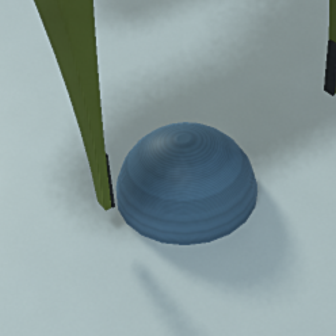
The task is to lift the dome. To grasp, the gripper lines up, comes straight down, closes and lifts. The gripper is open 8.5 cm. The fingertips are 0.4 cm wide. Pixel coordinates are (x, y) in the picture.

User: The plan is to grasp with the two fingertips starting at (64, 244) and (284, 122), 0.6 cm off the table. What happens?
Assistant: It's held firmly, and lifts cleanly.
